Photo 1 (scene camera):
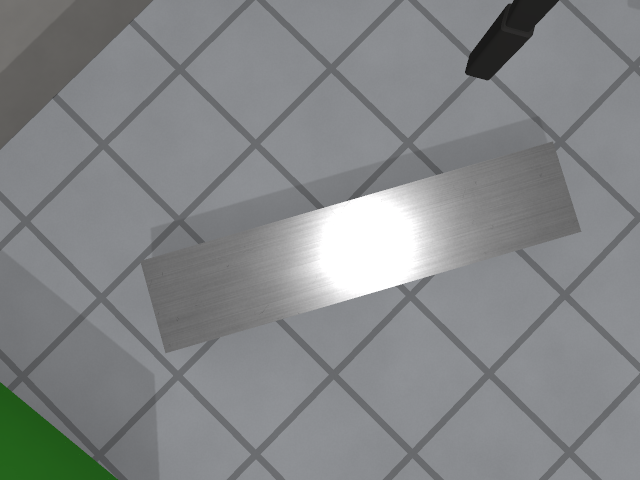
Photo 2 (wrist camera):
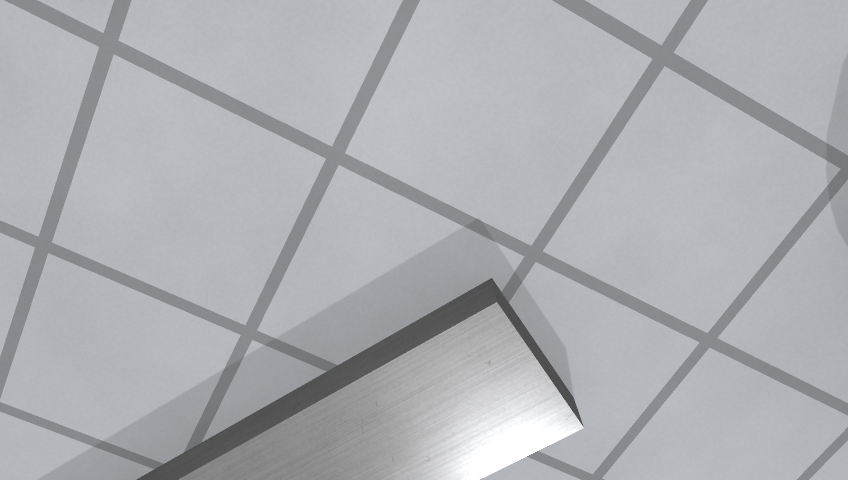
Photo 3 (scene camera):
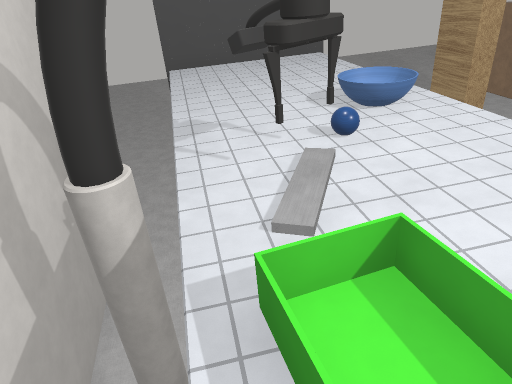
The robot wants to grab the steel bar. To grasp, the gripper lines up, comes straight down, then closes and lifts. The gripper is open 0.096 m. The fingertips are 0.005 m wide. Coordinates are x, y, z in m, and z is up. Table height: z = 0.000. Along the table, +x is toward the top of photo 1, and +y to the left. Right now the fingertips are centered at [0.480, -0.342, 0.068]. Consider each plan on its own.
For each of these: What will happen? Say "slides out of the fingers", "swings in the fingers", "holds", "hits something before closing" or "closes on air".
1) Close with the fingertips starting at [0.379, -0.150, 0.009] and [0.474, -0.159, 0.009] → slides out of the fingers
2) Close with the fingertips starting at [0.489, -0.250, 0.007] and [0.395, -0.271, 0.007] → holds
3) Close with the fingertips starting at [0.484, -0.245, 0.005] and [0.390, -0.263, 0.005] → holds
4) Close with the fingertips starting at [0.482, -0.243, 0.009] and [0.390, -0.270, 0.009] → holds
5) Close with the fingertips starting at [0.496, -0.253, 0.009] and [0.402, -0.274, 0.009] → holds
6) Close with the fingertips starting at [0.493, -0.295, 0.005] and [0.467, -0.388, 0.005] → slides out of the fingers
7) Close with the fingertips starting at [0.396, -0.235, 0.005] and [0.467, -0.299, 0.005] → hits something before closing
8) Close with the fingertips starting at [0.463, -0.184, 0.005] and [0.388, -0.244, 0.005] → swings in the fingers
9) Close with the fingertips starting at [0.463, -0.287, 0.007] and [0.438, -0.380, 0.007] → hits something before closing
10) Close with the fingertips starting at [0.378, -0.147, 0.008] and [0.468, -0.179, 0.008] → slides out of the fingers
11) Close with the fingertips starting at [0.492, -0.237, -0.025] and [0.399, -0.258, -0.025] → hits something before closing
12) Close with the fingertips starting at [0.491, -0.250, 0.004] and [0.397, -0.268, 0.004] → holds
